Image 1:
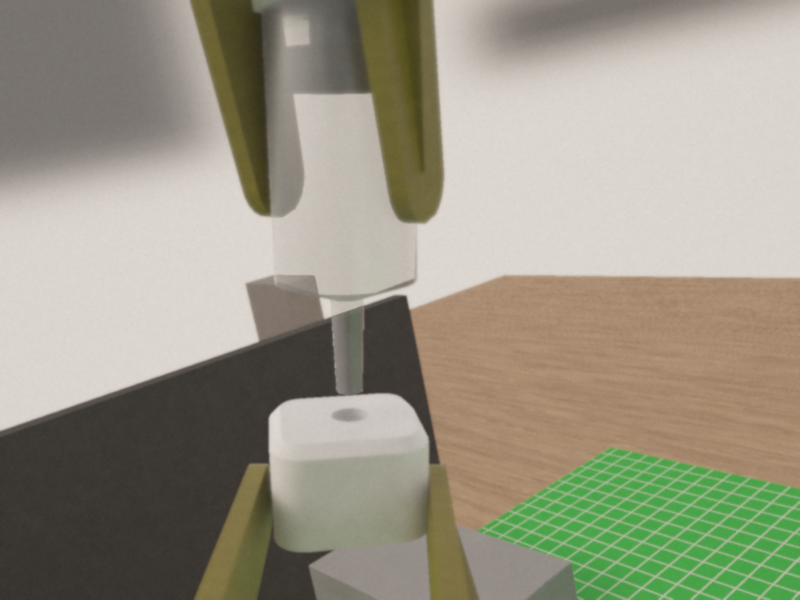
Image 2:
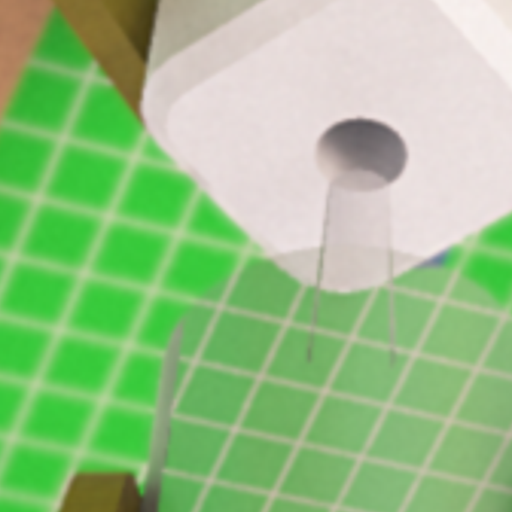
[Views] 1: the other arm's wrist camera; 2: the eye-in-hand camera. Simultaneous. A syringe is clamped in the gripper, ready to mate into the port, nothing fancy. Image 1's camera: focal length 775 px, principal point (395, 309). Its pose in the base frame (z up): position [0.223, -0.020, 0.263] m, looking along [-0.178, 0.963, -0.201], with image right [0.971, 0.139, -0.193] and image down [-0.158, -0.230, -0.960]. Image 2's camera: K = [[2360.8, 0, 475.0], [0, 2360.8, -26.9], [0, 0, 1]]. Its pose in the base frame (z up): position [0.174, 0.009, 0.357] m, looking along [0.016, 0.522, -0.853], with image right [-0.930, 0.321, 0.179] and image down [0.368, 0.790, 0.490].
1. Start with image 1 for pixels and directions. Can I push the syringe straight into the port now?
Yes. It's lined up and straight, so slide it straight in.
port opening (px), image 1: (350, 414)
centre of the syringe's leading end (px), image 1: (349, 390)
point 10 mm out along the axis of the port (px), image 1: (348, 359)
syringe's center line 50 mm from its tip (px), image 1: (341, 86)
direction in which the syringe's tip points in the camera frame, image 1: [0.01, 0.97, 0.22]
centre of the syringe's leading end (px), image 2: (359, 194)
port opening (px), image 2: (361, 155)
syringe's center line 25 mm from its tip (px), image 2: (346, 458)
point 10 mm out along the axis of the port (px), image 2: (356, 248)
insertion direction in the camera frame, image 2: [-0.01, -0.55, 0.83]
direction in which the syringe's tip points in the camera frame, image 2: [-0.01, -0.55, 0.83]
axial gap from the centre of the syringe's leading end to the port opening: 4.4 mm
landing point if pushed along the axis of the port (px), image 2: (361, 155)
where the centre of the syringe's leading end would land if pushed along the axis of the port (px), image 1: (350, 414)
